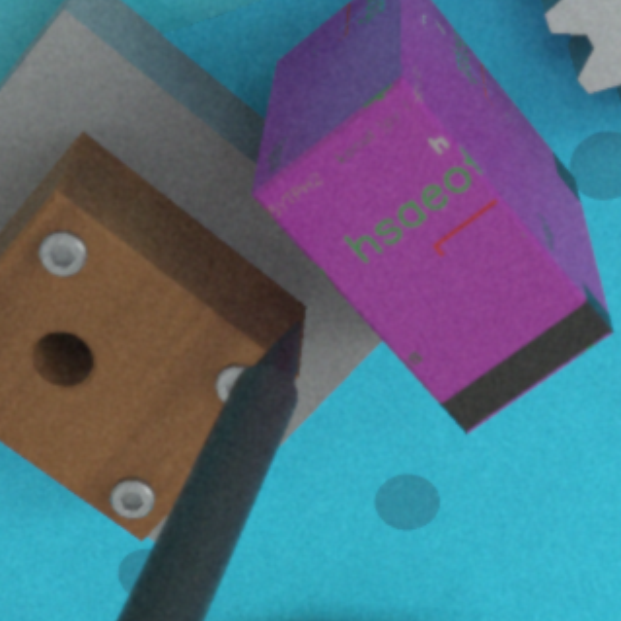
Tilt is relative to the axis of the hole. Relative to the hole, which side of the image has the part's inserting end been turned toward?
Right

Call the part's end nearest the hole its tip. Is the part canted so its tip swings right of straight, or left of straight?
Right

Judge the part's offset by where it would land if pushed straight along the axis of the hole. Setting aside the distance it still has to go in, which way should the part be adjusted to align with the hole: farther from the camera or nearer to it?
Farther

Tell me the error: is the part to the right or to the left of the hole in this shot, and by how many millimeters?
To the right, 27 millimeters

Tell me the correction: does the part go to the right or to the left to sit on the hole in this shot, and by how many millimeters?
To the left, 27 millimeters

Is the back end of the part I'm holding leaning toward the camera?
No.

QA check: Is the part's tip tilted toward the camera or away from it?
The tip is tilted 7° toward the camera.

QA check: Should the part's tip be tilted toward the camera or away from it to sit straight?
The tip should be tilted 7° away from the camera.
